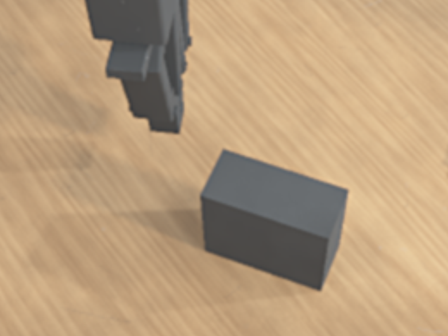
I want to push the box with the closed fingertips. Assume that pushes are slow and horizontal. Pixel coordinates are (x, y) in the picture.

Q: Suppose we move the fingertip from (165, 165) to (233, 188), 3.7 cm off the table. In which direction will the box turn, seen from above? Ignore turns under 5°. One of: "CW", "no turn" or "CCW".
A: no turn
